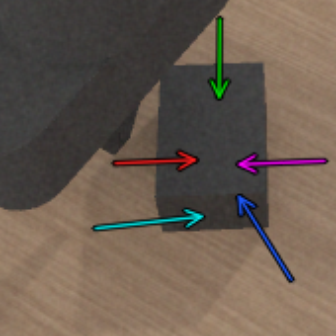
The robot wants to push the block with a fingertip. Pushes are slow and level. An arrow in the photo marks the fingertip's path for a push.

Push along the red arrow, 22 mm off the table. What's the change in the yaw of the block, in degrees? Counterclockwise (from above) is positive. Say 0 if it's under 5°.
19
